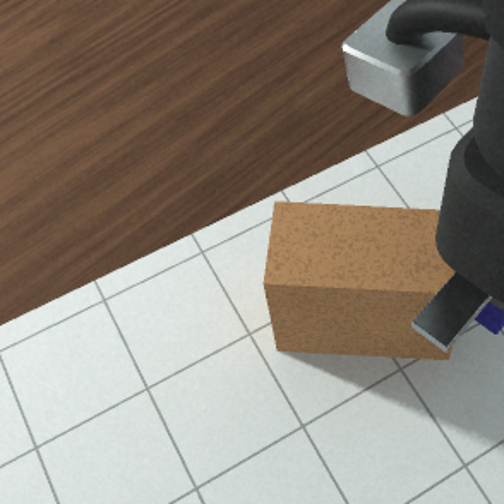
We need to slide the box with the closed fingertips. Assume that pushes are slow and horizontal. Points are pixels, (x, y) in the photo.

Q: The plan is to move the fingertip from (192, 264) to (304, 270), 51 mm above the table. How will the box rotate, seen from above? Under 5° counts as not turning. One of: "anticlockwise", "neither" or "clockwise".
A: neither
